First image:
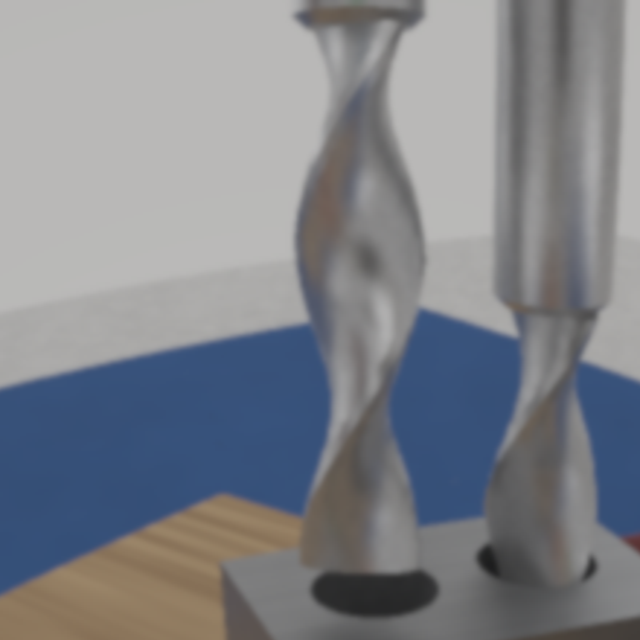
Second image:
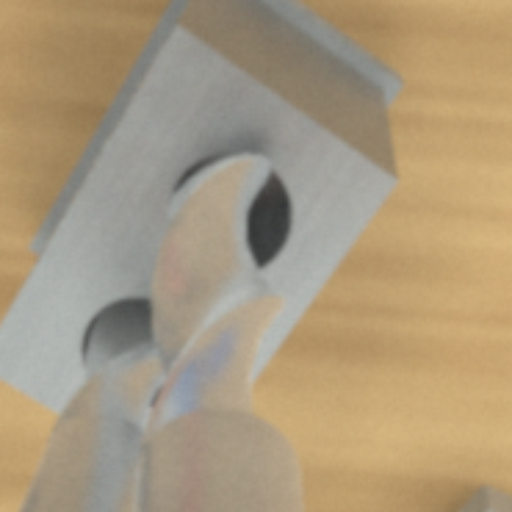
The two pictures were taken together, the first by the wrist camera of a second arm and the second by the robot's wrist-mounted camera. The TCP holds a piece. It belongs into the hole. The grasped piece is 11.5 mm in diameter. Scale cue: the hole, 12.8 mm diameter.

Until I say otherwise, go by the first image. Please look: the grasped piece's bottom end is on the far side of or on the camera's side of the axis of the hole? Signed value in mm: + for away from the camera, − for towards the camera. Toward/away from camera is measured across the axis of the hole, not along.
-4

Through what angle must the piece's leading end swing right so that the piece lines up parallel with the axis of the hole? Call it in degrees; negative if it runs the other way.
1

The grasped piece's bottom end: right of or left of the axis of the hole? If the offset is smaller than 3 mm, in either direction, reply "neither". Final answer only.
neither

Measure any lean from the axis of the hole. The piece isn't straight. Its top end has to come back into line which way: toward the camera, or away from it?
toward
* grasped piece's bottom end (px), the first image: (359,564)
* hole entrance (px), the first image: (375,588)
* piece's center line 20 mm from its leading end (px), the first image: (360,354)
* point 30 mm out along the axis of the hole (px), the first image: (372,289)
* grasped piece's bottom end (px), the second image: (218,190)
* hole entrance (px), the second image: (230,216)
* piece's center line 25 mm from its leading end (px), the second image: (218,307)
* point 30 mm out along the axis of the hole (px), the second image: (208,321)
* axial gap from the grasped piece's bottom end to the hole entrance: 4 mm
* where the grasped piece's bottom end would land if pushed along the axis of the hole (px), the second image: (221,178)
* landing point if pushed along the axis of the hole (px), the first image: (360,604)
